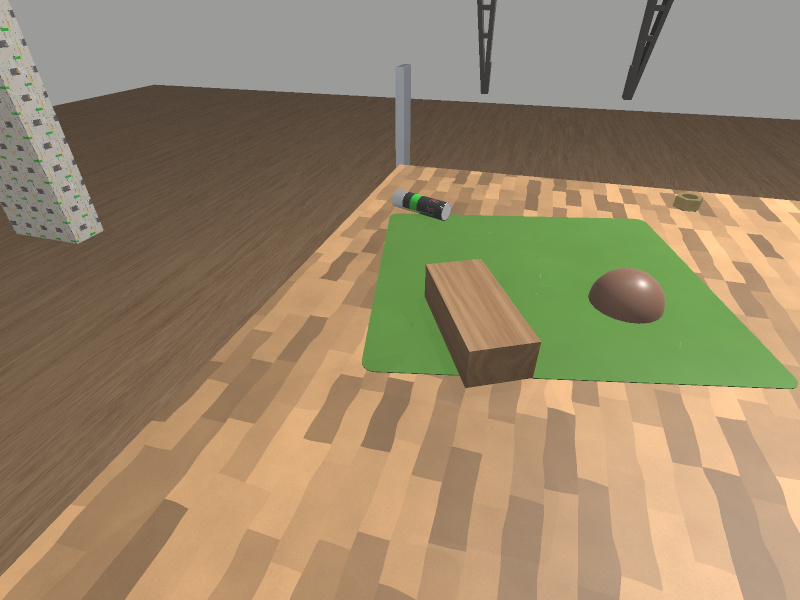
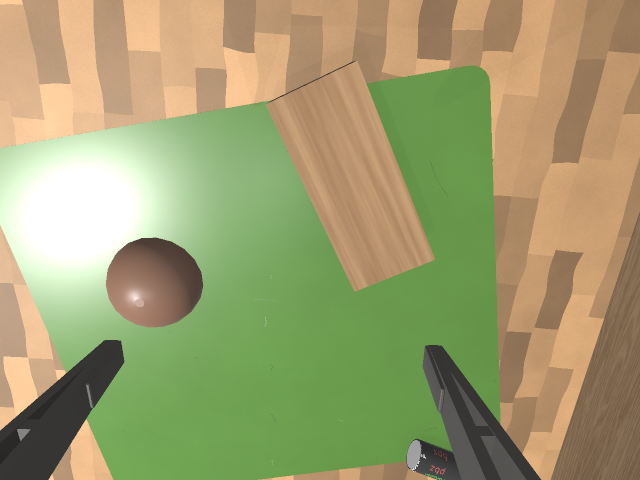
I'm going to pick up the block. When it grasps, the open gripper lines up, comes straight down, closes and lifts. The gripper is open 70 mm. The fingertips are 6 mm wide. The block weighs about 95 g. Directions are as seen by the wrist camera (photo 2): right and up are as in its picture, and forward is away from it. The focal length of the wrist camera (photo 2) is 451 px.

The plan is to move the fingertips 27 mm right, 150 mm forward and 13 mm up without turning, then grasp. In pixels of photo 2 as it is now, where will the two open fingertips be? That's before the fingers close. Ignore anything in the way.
(287, 263) and (411, 265)

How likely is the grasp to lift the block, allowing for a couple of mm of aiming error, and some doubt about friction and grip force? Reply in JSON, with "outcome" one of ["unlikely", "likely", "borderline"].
{"outcome": "unlikely"}

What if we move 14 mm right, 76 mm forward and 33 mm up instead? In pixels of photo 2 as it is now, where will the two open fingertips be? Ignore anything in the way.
(240, 221) and (414, 223)

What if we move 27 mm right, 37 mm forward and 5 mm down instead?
(258, 339) and (480, 342)

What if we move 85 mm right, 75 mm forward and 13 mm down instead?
(419, 337) and (594, 339)

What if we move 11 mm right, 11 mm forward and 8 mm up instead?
(185, 307) and (457, 312)
